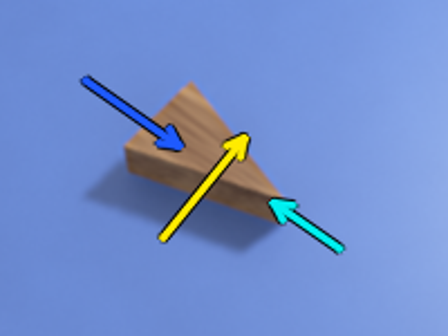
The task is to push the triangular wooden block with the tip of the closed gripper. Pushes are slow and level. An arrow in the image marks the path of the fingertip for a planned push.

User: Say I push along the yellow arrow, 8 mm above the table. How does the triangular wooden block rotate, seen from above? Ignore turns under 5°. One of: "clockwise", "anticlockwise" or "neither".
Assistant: anticlockwise
